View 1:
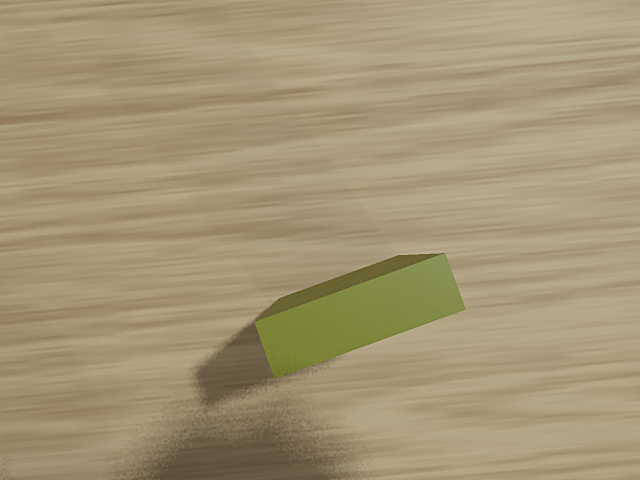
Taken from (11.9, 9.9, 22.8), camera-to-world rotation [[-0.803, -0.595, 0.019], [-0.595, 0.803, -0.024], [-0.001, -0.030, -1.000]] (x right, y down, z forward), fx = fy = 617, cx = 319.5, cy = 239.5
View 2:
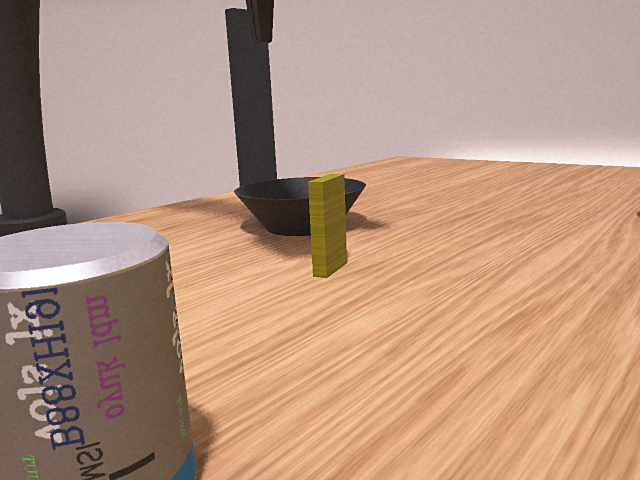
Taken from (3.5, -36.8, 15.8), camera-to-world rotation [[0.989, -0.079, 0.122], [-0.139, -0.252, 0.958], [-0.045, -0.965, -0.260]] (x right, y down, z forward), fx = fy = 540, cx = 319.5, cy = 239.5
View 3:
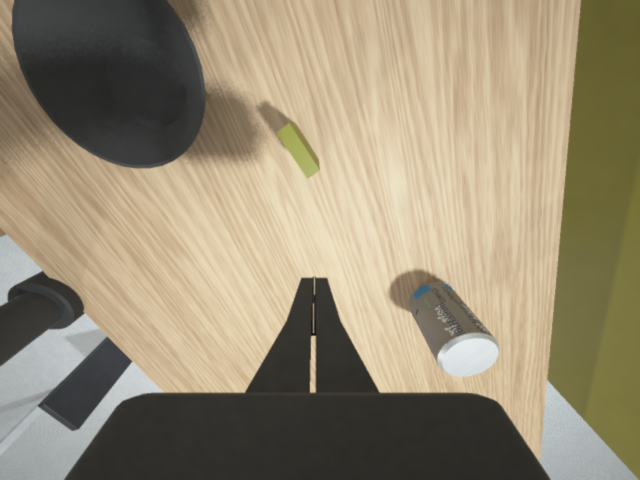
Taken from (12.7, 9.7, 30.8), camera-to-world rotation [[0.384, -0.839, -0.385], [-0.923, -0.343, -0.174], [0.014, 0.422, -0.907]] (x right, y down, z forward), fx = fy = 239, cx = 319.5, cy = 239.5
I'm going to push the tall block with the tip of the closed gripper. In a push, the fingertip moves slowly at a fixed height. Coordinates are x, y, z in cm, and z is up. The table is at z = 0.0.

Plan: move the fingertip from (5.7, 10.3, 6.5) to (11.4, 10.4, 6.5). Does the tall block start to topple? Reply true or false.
true
